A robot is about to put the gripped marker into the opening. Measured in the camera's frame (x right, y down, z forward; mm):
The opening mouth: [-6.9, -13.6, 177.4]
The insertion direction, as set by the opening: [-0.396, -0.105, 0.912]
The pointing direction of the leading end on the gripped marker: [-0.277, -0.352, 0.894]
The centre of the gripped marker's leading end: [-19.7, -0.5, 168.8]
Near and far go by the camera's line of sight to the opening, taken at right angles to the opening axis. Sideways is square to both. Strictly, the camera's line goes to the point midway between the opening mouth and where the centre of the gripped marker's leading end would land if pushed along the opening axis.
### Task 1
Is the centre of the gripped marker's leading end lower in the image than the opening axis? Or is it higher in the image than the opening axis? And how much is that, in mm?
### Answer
lower, 15.3 mm
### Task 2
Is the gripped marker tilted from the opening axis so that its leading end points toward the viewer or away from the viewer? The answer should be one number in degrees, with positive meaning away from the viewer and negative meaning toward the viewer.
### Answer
3
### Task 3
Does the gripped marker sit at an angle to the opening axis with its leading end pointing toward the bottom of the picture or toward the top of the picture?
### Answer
up
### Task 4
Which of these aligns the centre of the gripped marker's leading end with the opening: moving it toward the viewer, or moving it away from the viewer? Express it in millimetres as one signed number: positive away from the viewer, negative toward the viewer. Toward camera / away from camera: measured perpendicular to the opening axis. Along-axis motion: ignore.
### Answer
12.6
